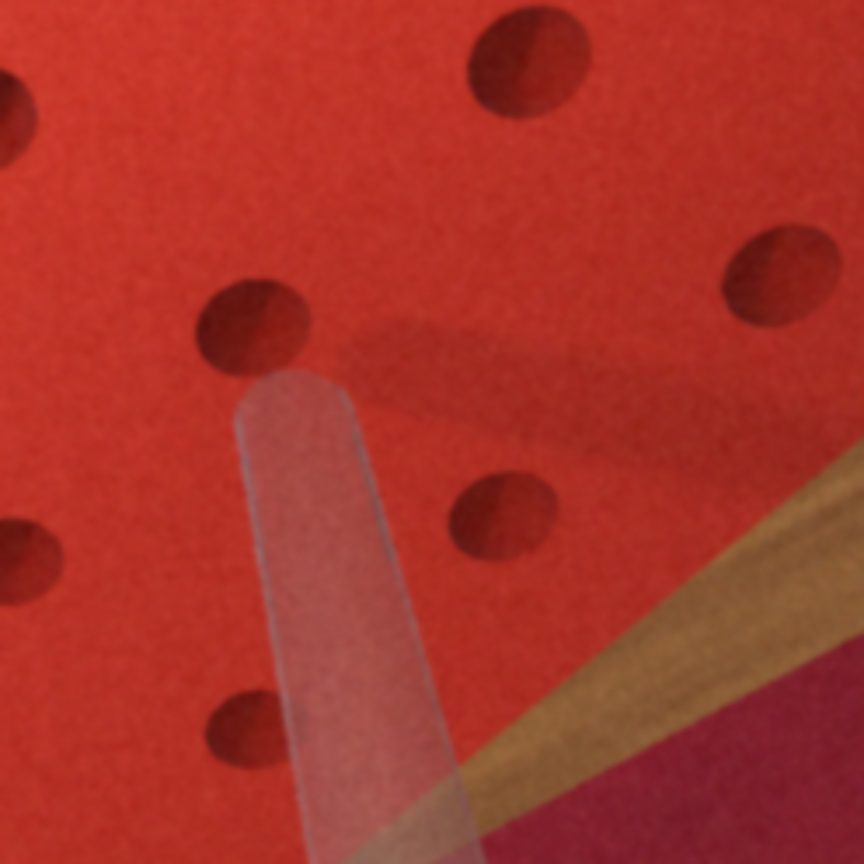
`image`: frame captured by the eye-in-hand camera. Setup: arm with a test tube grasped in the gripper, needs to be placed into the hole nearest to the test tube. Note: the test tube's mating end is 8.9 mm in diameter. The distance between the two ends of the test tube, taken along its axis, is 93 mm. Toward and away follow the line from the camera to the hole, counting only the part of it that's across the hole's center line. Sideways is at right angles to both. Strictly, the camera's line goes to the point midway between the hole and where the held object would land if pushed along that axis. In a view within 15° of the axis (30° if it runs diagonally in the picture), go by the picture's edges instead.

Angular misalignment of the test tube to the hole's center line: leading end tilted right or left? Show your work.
Leading end at [293, 414]
30 mm back along its center line: [357, 693]
If it were straight, that would be at [441, 697]
The difference has a component of 73.4 px left
At about 16.75 px/mm, that's 73.4 / 16.75 = 4.4 mm
Its tail end leans asin(4.4 / 30) = 8° that way, so its leading end points right
Answer: Right
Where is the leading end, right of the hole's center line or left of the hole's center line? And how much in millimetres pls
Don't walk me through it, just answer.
0.4 mm left
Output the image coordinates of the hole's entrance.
[253, 328]
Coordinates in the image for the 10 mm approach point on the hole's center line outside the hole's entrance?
[288, 395]
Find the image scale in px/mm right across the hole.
12.1
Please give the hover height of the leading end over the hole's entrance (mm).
11.5
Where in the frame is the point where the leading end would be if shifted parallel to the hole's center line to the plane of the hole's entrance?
[252, 336]
